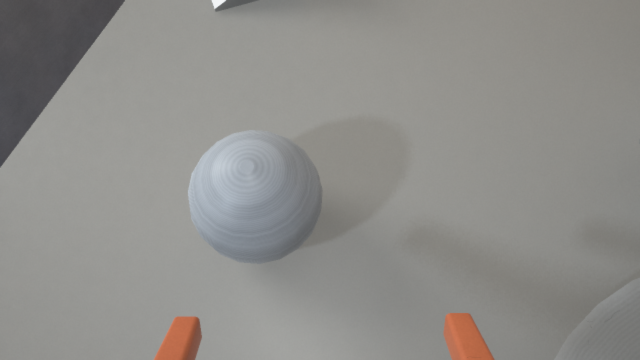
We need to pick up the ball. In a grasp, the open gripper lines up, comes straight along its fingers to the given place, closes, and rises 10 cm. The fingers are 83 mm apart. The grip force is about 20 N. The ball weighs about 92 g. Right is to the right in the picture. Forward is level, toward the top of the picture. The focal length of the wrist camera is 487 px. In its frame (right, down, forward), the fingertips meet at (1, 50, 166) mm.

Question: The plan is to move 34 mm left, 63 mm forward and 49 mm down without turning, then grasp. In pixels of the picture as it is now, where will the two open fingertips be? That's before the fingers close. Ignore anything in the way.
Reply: (166, 210) and (336, 208)

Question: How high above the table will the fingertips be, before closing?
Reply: 38 mm

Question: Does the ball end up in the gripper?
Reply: Yes

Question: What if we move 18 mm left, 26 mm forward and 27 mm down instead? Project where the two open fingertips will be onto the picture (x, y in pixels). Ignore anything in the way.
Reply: (179, 273) and (380, 271)

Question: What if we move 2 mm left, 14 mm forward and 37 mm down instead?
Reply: (219, 306) and (416, 303)
